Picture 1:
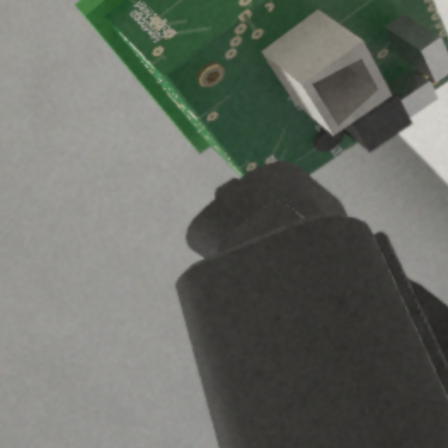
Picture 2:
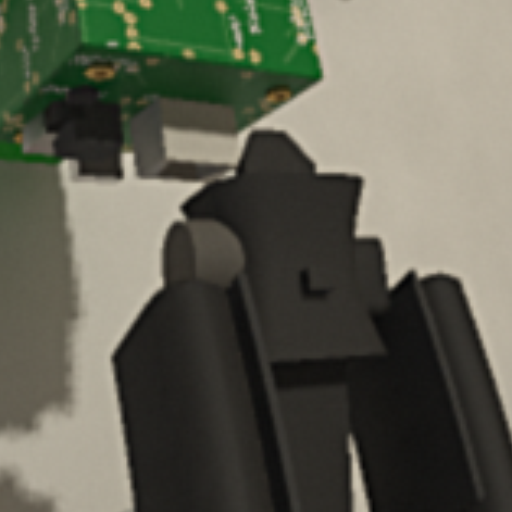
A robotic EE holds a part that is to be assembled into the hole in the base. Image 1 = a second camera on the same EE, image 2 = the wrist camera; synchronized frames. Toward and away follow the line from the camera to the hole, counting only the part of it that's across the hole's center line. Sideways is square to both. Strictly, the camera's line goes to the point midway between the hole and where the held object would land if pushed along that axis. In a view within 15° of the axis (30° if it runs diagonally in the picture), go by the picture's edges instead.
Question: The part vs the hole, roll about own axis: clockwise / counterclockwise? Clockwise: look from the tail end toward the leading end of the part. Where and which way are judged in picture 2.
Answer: counterclockwise
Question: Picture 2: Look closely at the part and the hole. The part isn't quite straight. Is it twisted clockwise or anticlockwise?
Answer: anticlockwise
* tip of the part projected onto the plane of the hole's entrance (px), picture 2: (260, 122)
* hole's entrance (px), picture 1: (347, 90)
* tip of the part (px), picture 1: (232, 188)
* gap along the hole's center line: 2 mm
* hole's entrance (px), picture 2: (189, 171)
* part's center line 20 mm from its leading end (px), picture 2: (282, 274)
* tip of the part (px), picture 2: (262, 133)
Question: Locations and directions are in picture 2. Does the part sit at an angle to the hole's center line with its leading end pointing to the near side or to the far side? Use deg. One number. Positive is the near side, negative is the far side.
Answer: -0.2
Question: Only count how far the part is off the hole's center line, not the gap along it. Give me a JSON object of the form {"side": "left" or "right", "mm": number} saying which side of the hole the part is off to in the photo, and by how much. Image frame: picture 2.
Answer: {"side": "right", "mm": 12}
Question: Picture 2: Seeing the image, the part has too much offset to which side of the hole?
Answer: The right
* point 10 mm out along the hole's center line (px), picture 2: (195, 232)
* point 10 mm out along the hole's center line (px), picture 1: (395, 127)
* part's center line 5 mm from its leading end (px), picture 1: (250, 208)
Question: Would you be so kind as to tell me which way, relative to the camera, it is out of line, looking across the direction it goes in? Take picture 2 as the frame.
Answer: Toward the camera
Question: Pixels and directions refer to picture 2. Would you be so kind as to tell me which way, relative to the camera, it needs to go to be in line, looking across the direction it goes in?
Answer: Away from the camera
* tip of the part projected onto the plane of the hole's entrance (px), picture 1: (226, 181)
